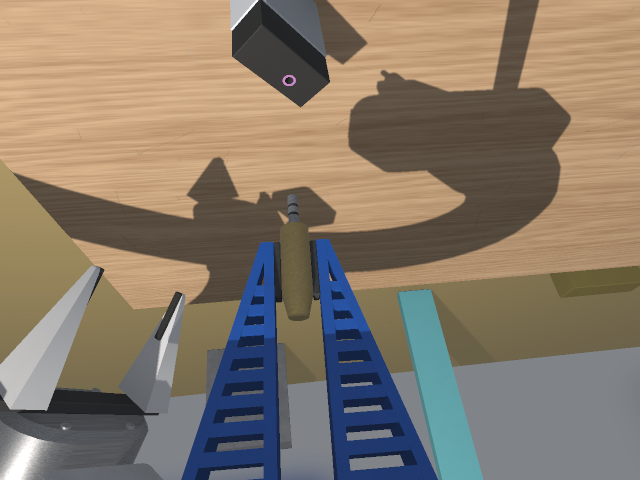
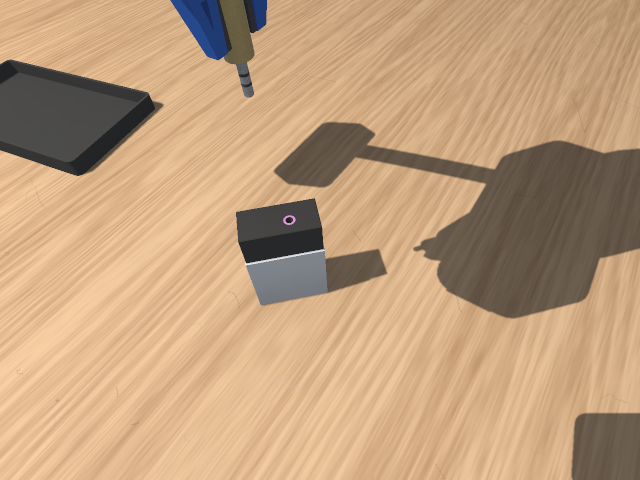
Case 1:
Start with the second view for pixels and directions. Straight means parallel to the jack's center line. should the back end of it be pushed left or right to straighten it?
right
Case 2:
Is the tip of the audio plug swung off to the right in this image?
Yes.
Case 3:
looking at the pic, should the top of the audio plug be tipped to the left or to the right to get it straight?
right
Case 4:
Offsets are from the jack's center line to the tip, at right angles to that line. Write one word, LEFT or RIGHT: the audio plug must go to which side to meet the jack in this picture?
RIGHT
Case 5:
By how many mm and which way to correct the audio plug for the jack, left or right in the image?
5.9 mm right
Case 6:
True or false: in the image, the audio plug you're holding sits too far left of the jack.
True
